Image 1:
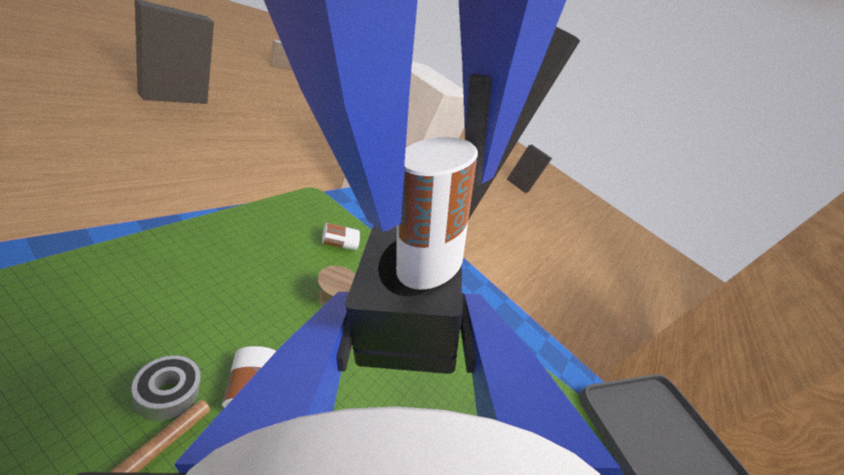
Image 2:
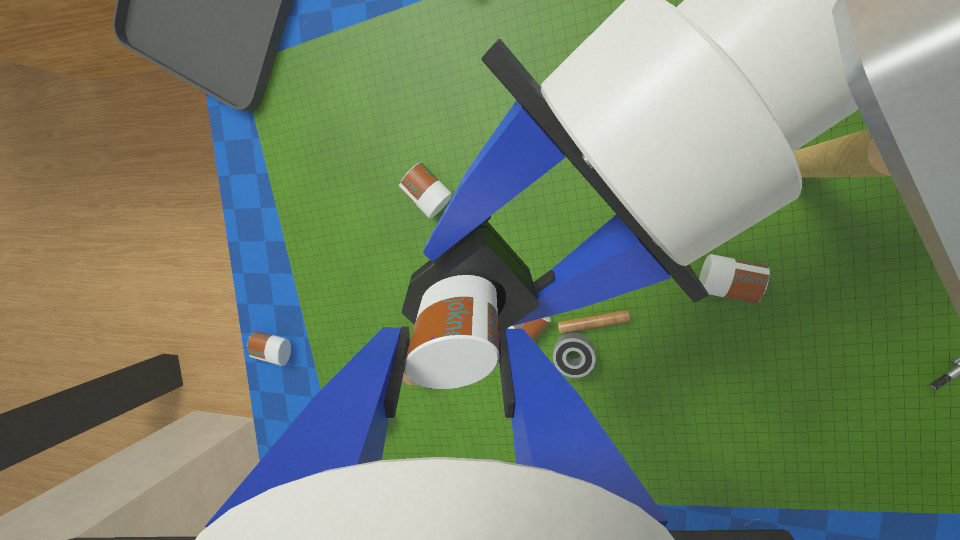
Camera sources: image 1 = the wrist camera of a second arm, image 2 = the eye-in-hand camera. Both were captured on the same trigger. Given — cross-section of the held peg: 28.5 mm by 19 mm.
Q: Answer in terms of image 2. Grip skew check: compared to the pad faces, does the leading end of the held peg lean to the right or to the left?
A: Right
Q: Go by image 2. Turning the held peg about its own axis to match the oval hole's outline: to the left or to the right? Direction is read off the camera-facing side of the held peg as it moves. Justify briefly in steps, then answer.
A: Across its leading end, its midline runs from (424, 306) to (493, 289)
Matched to the oval hole, that would run from (432, 317) to (486, 277)
So it's rolled about 23° to the right
Final answer: Left
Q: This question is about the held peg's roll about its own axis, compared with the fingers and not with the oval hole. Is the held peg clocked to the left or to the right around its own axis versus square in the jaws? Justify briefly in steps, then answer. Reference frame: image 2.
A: Across its leading end, its midline runs from (424, 306) to (493, 289)
Square in the fingers, that would run from (422, 296) to (494, 299)
So it's rolled about 19° to the left
Final answer: Left
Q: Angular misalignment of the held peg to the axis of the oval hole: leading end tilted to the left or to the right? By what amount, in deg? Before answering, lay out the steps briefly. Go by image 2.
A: Leading end at (458, 298)
30 mm back along its center line: (452, 349)
If it were straight, that would be at (456, 350)
The difference has a component of 3.5 px to the left
At about 3.3 px/mm, that's 3.5 / 3.3 = 1.1 mm
Its tail end leans asin(1.1 / 30) = 2° that way, so its leading end points to the right
Final answer: 2 degrees right
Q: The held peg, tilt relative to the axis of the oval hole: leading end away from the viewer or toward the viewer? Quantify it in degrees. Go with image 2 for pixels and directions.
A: 1 degree away
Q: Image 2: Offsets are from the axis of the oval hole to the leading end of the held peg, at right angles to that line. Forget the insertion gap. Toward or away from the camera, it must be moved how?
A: Away from the camera
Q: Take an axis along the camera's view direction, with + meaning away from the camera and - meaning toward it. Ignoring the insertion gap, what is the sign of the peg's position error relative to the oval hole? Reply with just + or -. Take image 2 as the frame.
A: -
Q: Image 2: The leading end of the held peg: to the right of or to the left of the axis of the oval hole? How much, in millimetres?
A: 4.5 mm left
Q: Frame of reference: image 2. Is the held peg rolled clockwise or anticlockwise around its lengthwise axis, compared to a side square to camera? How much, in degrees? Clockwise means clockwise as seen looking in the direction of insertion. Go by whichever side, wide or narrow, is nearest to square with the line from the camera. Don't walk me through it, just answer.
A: 24 degrees anticlockwise
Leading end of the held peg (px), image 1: (430, 262)
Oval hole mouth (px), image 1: (410, 262)
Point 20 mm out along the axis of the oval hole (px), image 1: (410, 210)
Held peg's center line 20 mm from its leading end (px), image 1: (434, 208)
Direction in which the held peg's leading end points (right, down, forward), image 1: [-0.04, 0.82, 0.57]
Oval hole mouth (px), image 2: (470, 308)
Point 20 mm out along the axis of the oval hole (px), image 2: (470, 340)
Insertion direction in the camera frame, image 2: [-0.02, -0.46, 0.89]
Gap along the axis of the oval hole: 0.6 mm
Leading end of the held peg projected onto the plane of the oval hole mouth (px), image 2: (458, 297)
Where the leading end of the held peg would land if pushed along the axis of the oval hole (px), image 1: (430, 263)
